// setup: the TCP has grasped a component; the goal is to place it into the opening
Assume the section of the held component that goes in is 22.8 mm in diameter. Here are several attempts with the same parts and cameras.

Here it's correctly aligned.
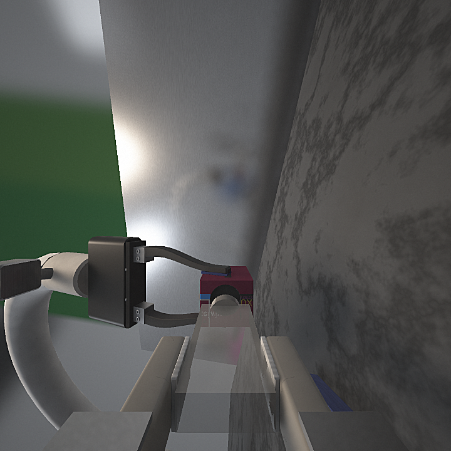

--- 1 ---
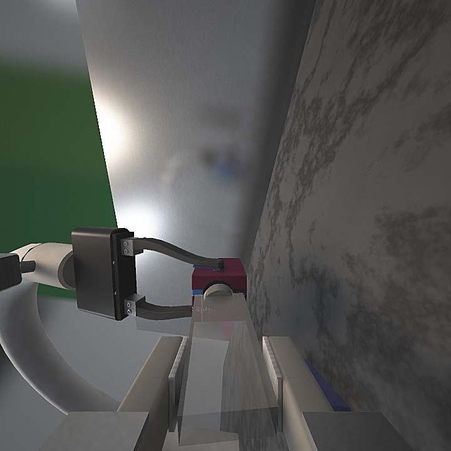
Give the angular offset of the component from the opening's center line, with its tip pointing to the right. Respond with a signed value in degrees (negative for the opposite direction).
-2
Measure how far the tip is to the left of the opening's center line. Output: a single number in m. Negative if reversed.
-0.0004
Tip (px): (218, 296)
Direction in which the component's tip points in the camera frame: [-0.08, -0.20, 0.98]
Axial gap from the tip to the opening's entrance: 0.0131 m
